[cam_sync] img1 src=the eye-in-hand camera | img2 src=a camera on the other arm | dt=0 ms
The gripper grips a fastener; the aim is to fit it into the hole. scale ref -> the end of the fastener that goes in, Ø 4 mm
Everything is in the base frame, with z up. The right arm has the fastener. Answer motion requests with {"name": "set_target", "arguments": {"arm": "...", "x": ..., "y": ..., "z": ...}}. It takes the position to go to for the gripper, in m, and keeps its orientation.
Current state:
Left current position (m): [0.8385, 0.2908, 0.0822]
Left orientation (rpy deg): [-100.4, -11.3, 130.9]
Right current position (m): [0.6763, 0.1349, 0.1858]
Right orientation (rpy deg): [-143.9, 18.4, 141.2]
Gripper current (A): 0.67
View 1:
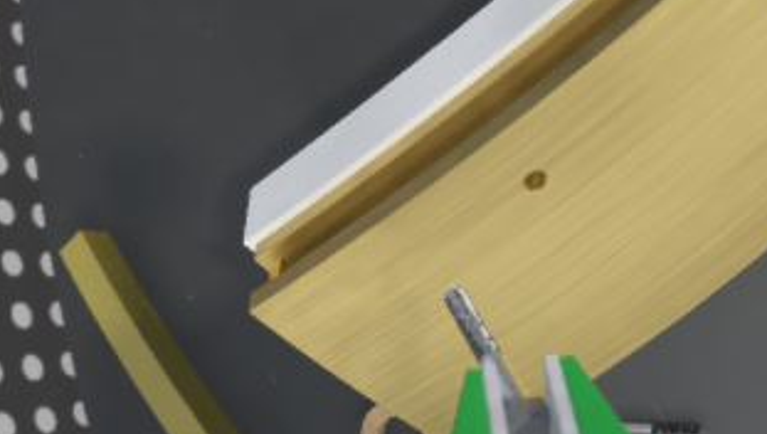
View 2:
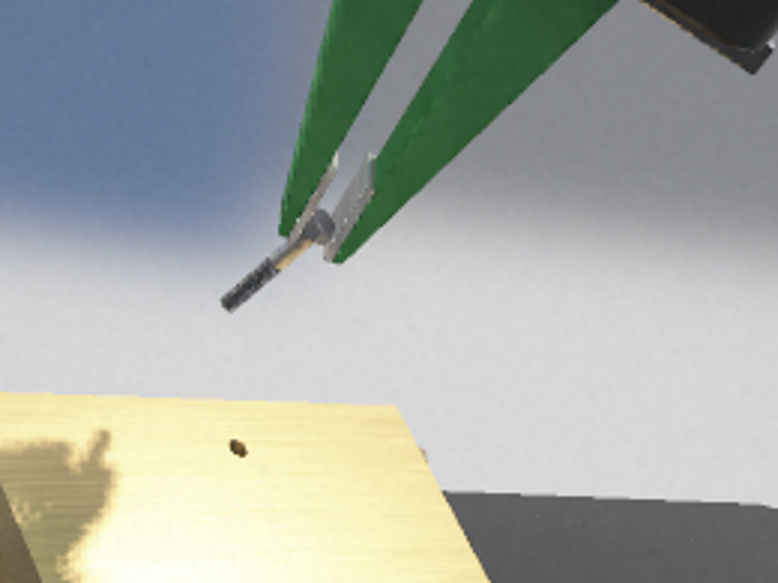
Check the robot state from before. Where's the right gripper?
[0.6763, 0.1349, 0.1858]
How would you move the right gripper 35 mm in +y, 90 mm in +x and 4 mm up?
{"name": "set_target", "arguments": {"arm": "right", "x": 0.7663, "y": 0.1699, "z": 0.1898}}
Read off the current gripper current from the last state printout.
0.67 A
